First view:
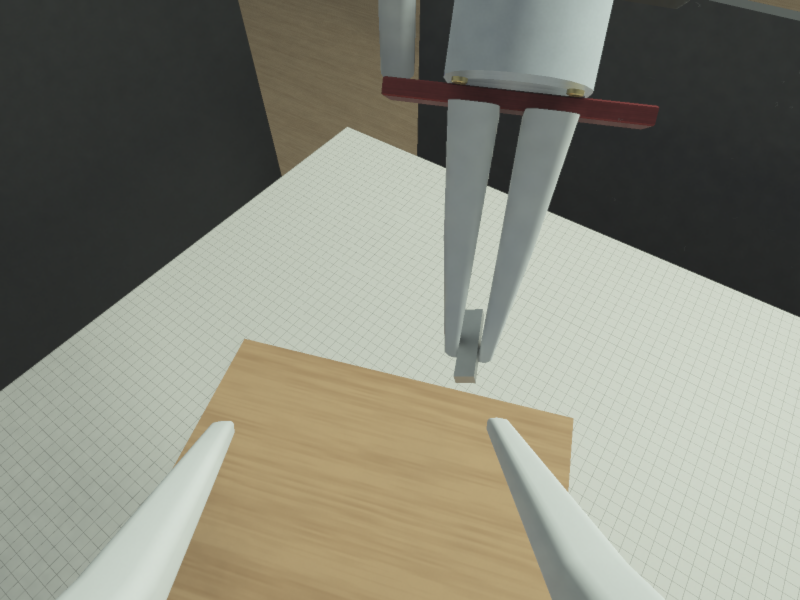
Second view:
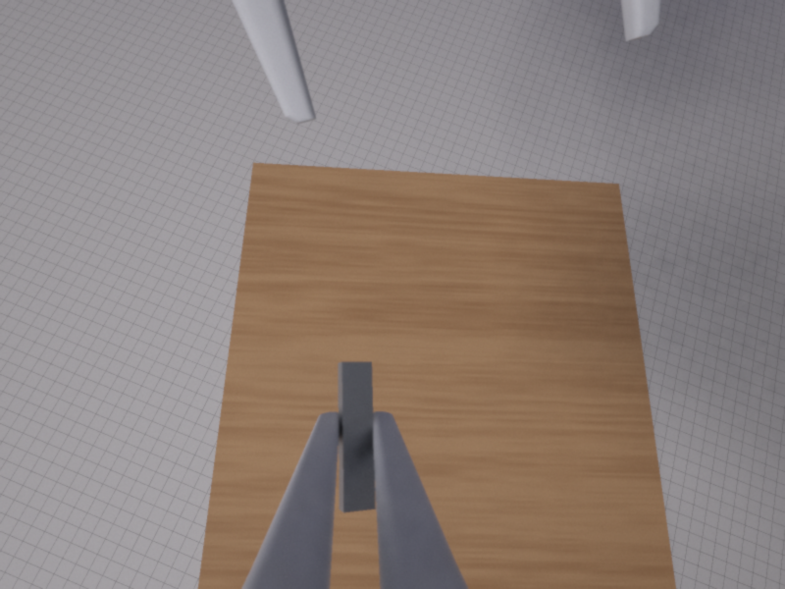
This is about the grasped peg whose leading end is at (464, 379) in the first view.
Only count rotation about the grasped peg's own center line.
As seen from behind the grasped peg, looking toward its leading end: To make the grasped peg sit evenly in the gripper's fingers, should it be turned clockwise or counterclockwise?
Counterclockwise
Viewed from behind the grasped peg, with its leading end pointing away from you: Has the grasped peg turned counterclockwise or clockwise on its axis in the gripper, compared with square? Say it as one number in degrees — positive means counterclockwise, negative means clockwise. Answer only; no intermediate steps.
-16
